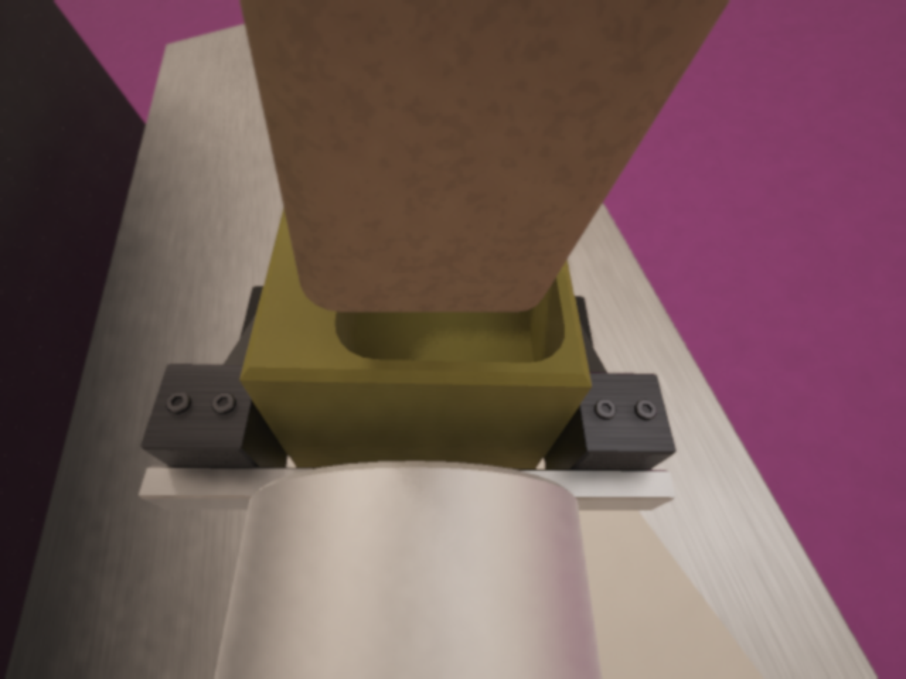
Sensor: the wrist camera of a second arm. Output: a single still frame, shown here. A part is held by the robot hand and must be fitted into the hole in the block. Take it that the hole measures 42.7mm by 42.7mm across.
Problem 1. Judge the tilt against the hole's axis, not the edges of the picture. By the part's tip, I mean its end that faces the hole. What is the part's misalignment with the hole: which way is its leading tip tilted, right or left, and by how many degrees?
Left, 6 degrees
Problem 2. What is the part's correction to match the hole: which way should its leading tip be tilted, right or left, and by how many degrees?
Right, 6 degrees
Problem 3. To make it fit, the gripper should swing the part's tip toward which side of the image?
Right
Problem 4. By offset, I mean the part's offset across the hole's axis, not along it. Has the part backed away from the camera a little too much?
No
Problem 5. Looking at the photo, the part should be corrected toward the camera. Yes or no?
No
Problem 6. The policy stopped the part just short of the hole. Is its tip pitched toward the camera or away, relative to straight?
Its tip is pitched away from the camera.
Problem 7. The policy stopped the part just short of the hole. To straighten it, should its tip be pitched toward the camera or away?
Its tip should be pitched toward the camera.
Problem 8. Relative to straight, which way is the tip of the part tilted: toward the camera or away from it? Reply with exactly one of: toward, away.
away
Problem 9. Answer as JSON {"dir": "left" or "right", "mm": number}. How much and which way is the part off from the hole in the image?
{"dir": "left", "mm": 5.9}
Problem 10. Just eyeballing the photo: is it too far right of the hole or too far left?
It's too far left.
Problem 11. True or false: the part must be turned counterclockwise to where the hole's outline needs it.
False
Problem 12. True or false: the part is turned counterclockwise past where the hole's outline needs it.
True
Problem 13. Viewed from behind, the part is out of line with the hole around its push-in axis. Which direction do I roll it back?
Clockwise
